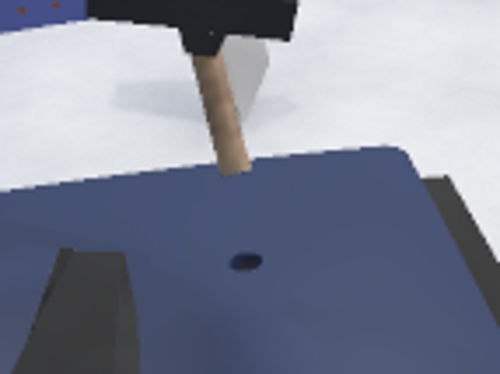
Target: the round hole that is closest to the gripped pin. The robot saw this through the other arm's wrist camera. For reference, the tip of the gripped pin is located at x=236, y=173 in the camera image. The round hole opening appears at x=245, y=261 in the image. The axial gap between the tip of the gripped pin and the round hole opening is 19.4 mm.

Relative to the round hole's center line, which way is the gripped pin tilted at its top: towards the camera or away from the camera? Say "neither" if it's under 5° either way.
away
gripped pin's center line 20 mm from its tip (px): x=208, y=64
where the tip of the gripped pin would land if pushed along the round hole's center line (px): x=245, y=266
